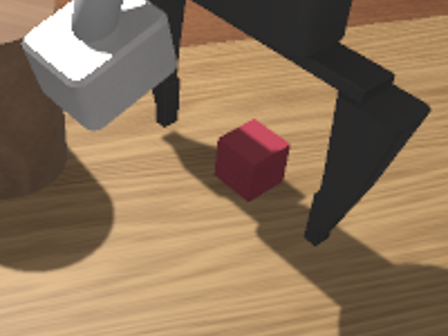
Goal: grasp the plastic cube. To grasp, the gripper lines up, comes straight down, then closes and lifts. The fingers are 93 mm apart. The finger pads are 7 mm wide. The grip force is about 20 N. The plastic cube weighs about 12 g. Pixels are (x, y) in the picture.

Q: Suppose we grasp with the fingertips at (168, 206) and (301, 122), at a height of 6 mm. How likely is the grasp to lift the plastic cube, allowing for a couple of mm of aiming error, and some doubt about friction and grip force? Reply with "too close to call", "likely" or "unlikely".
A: likely
